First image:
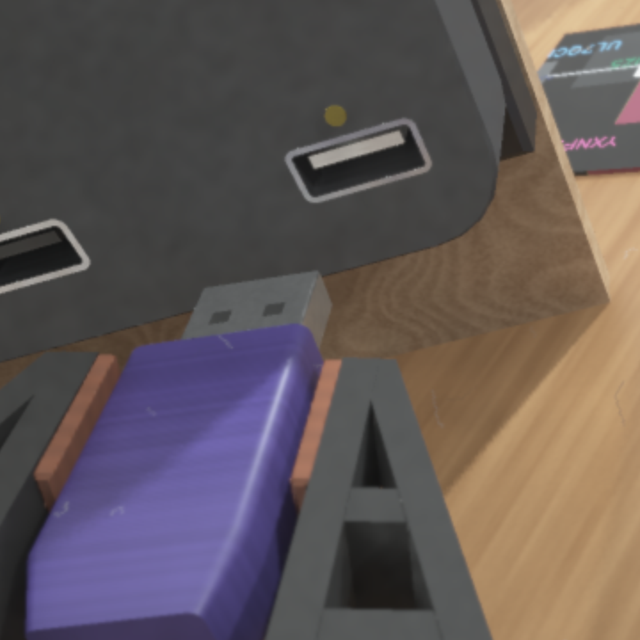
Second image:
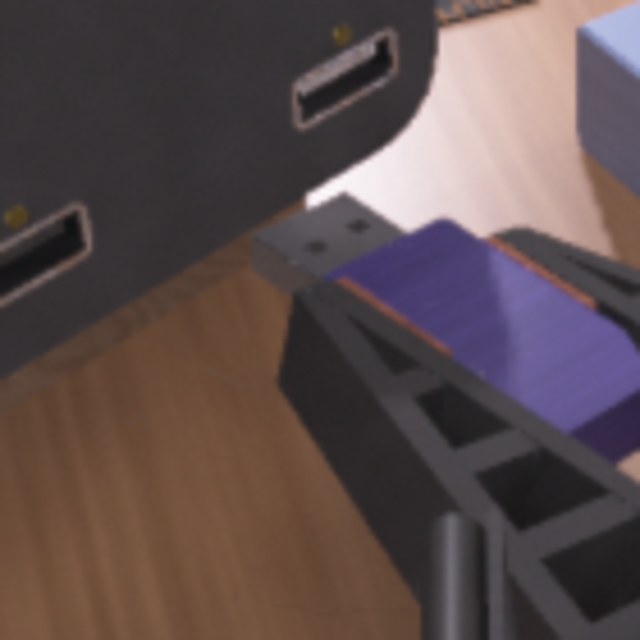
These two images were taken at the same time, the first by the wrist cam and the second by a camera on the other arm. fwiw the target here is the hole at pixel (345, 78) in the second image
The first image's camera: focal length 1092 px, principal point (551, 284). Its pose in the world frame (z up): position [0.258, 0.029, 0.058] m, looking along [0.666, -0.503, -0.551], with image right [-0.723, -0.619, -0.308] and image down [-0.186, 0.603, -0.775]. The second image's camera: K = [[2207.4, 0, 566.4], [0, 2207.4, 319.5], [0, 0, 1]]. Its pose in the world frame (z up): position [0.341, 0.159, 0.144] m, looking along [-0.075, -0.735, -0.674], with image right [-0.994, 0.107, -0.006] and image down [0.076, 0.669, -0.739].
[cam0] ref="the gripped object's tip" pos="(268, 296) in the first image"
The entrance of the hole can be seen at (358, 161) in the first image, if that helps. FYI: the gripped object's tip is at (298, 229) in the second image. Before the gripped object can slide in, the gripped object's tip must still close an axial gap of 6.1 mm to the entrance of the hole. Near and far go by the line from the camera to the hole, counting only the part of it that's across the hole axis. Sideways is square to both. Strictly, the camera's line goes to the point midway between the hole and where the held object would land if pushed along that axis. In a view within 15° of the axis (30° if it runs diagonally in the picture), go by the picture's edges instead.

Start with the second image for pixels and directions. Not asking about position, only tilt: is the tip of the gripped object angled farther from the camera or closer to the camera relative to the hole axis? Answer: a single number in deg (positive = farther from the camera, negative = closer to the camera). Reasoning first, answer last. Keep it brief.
Tip at (298, 229)
30 mm back along its center line: (514, 377)
If it were straight, that would be at (514, 376)
The difference has a component of 0.6 px farther from the camera
At about 5.79 px/mm, that's 0.6 / 5.79 = 0.1 mm
Its tail end leans asin(0.1 / 30) = 0° that way
So: 0
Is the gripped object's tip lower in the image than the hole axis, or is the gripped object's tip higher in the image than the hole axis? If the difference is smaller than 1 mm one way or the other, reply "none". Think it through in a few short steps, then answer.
Tip at (298, 229), hole at (345, 78)
Gap along the axis ≈ 6.1 mm
Pushed straight in, it lands at (258, 201)
Its miss has a component of 150.7 px down in the image
Scale that way ≈ 10.07 px/mm
Offset = 150.7 / 10.07 = 15.0 mm
So: Lower
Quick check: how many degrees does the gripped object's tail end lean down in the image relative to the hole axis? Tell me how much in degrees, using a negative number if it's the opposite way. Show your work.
Tip at (298, 229)
30 mm back along its center line: (514, 377)
If it were straight, that would be at (514, 376)
The difference has a component of 0.9 px down in the image
At about 11.03 px/mm, that's 0.9 / 11.03 = 0.1 mm
Its tail end leans asin(0.1 / 30) = 0° that way
So: 0
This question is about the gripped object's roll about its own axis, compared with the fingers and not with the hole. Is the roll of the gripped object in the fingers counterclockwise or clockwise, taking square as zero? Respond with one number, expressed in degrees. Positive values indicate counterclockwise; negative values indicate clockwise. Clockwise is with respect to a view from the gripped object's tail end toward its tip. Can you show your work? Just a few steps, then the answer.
Across its tip, its midline runs from (250, 251) to (344, 207)
Square in the fingers, that would run from (251, 241) to (343, 217)
So it's rolled about 12° counterclockwise
So: +12
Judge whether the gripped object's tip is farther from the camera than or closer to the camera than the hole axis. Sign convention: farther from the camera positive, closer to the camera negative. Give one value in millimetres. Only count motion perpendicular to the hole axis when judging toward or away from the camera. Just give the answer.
-1.0
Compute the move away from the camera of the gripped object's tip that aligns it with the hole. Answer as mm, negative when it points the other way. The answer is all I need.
+1.0
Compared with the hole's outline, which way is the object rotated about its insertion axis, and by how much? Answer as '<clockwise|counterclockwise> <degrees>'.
clockwise 7
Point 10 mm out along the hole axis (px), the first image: (340, 216)
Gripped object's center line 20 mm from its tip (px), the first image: (215, 437)
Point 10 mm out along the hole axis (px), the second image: (414, 120)
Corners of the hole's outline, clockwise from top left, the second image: (295, 85), (390, 32), (393, 72), (300, 125)
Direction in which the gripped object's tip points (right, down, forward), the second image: [-0.72, -0.47, 0.52]
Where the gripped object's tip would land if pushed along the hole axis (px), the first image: (282, 261)
